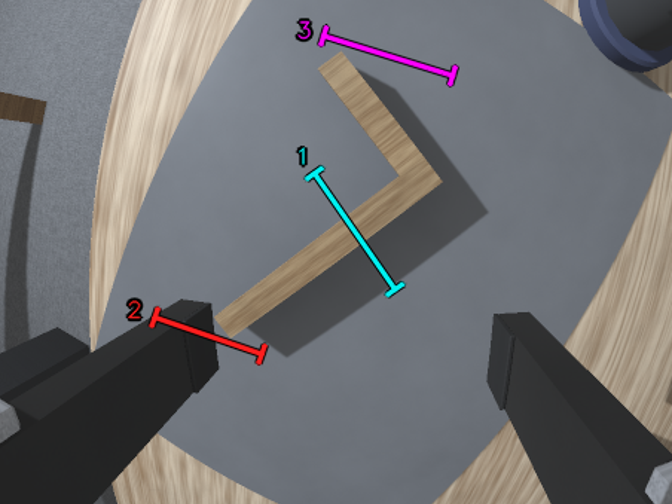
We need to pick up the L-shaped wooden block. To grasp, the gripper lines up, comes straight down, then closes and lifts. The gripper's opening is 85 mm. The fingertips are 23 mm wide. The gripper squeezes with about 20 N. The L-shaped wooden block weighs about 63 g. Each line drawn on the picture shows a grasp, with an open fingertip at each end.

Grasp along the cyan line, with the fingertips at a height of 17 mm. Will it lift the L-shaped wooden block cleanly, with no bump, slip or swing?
Yes.
